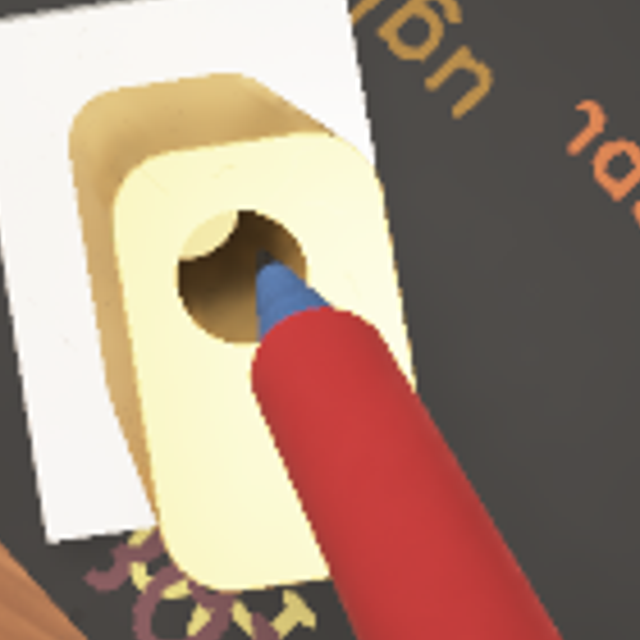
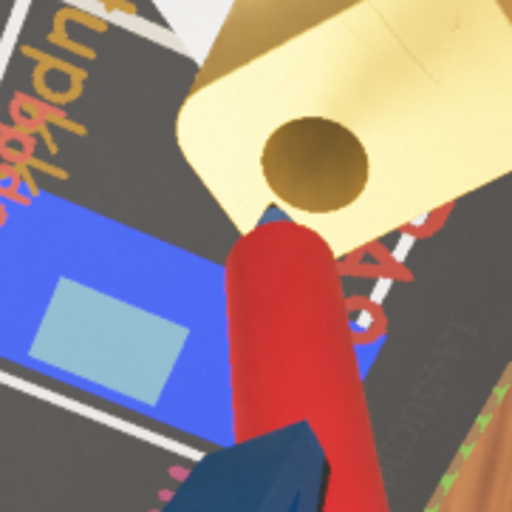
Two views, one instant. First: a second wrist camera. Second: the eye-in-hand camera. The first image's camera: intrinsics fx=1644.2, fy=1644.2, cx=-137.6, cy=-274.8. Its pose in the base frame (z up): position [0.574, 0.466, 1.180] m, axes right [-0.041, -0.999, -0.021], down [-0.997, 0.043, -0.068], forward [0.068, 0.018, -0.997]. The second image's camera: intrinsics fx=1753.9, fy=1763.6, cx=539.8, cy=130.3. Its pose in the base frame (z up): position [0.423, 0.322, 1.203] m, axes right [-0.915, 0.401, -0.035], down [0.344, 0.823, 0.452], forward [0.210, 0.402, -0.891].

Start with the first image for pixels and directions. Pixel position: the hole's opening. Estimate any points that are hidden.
(242, 277)
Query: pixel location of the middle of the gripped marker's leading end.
(261, 254)
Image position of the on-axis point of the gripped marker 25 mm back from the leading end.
(320, 370)
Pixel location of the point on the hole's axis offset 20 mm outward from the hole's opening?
(277, 322)
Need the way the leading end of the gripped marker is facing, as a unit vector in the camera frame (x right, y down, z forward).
[-0.02, -0.19, 0.98]
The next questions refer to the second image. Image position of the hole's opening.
(315, 165)
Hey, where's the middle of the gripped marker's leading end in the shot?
(272, 206)
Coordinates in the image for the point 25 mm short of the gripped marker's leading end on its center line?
(281, 272)
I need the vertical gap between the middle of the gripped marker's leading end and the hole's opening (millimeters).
10.2
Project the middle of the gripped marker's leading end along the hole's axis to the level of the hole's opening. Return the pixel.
(283, 174)
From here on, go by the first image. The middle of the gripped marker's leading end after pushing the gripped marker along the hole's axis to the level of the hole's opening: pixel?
(244, 234)
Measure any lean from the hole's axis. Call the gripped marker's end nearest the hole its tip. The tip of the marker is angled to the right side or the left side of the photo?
It is angled to the left side.
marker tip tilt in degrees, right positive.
-2
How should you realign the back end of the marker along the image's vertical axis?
Tilt it up
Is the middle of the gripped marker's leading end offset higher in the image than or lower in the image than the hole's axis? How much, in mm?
5.4 mm higher
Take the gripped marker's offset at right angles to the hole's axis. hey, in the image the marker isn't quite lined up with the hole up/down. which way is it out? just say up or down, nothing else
up
